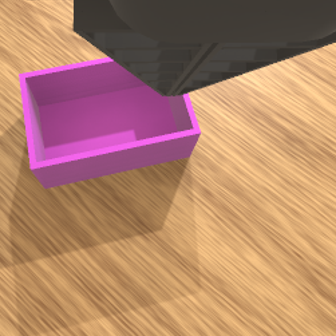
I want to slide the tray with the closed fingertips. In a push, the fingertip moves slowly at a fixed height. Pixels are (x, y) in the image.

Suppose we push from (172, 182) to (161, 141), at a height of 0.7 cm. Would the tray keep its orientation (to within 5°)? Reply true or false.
false
